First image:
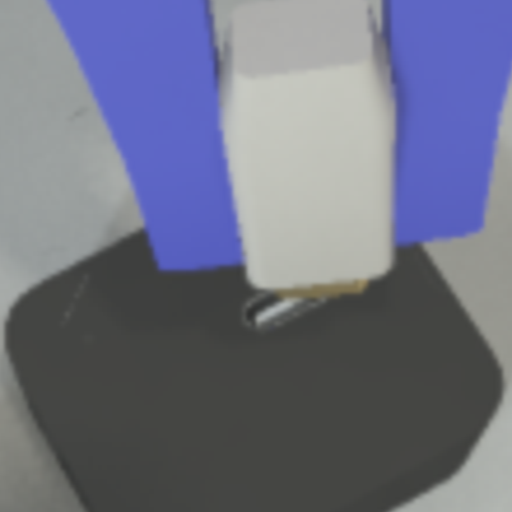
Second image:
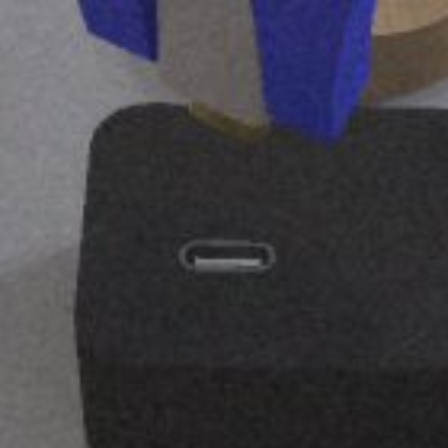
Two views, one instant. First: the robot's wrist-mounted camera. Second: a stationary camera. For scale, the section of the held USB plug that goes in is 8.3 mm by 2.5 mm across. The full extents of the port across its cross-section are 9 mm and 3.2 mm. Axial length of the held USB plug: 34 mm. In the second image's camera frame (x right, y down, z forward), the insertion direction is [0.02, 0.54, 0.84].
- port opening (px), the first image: (286, 301)
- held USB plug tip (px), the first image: (320, 285)
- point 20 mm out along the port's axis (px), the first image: (297, 210)
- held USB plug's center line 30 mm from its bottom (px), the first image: (303, 70)
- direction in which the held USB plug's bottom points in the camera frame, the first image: [0.16, 0.36, 0.92]
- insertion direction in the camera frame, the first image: [0.05, 0.25, 0.97]
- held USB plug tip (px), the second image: (227, 121)
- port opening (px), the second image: (227, 256)
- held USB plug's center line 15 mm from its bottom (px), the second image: (229, 27)
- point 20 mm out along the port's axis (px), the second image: (222, 115)
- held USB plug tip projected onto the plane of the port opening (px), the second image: (230, 219)
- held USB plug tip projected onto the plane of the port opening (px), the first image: (310, 342)

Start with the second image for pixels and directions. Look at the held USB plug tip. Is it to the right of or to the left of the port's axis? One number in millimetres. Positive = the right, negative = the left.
0.5

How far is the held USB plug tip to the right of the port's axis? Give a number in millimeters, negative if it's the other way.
0.5

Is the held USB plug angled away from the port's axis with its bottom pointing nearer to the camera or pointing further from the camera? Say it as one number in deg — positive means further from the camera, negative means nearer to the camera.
9

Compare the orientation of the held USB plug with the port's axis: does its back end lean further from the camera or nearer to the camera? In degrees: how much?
nearer, 9°

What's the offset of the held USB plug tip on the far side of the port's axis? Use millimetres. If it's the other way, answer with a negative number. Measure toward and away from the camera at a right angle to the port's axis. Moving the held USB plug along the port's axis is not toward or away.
5.0

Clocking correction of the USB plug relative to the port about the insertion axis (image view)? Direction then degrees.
CCW 26 deg

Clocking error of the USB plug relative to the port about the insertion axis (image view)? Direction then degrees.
CW 26 deg

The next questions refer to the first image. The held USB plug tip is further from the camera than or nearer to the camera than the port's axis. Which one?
nearer

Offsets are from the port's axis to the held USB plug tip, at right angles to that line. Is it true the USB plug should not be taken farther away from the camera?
No
